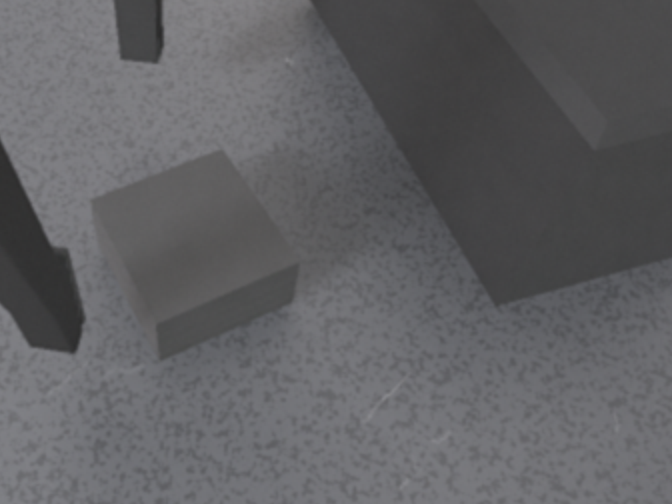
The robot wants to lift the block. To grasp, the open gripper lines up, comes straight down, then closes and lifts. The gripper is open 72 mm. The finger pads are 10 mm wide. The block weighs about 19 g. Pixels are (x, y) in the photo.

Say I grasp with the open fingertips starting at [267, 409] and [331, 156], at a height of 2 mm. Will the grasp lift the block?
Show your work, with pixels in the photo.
Way in: clear.
The fingers overlap it by 15 mm from their tips.
They meet a corner or a slope.
That's too steep for friction to hold.
Answer: No.
